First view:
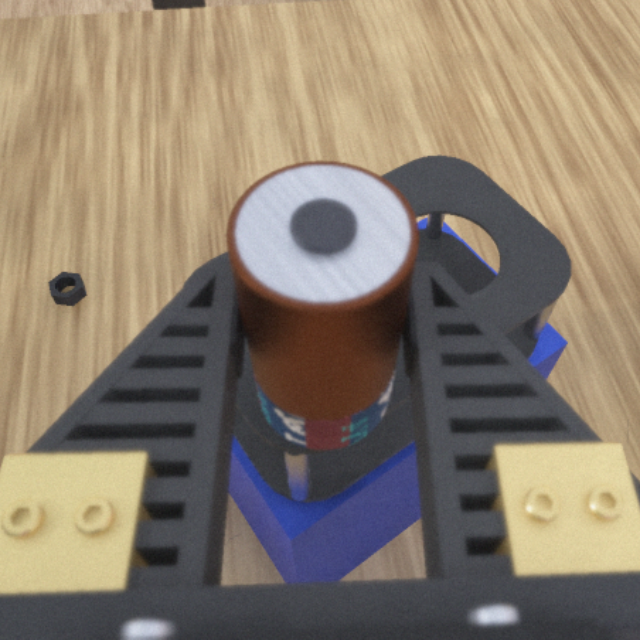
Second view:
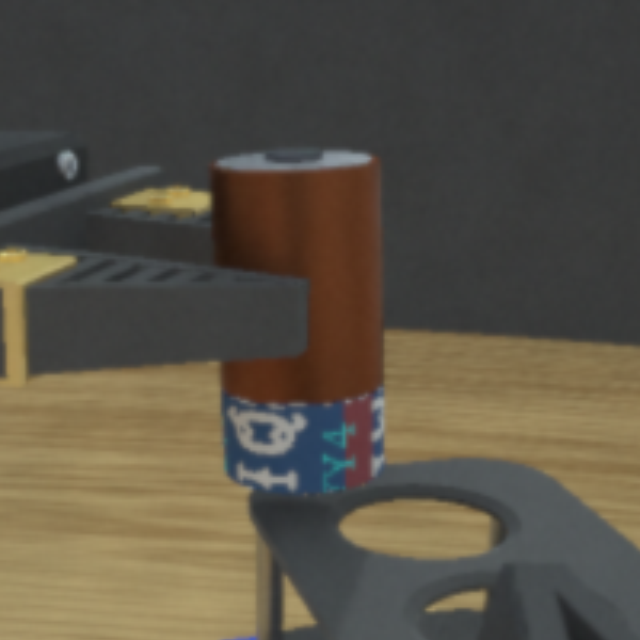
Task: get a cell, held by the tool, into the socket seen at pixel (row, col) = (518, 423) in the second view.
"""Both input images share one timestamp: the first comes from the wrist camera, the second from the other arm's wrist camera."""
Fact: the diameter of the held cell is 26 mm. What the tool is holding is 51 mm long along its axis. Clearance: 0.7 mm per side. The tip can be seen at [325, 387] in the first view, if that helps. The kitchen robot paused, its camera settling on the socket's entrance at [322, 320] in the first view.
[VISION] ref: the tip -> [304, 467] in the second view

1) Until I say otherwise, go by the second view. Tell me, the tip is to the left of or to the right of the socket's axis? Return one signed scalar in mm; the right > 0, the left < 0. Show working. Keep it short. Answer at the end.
Tip at [304, 467], socket at [423, 518]
Gap along the axis ≈ 6.3 mm
Pushed straight in, it lands at [304, 504]
Its miss has a component of 119.9 px to the left
Scale that way ≈ 6.17 px/mm
Offset = 119.9 / 6.17 = 19.4 mm
Final answer: -19.4
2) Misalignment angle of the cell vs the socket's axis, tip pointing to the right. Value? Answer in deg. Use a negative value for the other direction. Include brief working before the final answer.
Tip at [304, 467]
50 mm back along its center line: [293, 159]
If it were straight, that would be at [304, 159]
The difference has a component of 11.2 px to the left
At about 6.62 px/mm, that's 11.2 / 6.62 = 1.7 mm
Its back end leans asin(1.7 / 50) = 2° that way, so its tip points to the right
Final answer: +2
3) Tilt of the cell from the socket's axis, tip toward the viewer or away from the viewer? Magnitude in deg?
Toward, 1°
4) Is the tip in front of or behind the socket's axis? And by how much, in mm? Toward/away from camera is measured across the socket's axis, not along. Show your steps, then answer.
The second view: tip at [304, 467], socket at [423, 518]
The first view: tip at [325, 387], socket at [322, 320]
Let g be the gap along the axis, d the offset away from the second view's camera, and s the offset to the right in the second view
s ≈ -19.4 mm
In the second view it looks 7.3 mm out along the axis: 0.93 g + 0.38 d + 0.02 s = 7.3
In the first view it looks 0.4 mm across the axis (right is positive): -0.97 d - 0.26 s = 0.4
Solving: g = 6.3 mm, d = 4.8 mm
Final answer: Behind, 4.8 mm
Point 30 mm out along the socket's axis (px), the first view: [321, 232]
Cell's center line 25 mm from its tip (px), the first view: [324, 323]
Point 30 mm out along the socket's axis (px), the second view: [431, 337]
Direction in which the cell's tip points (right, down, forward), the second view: [0.05, 0.89, 0.45]
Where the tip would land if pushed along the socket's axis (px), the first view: [325, 401]
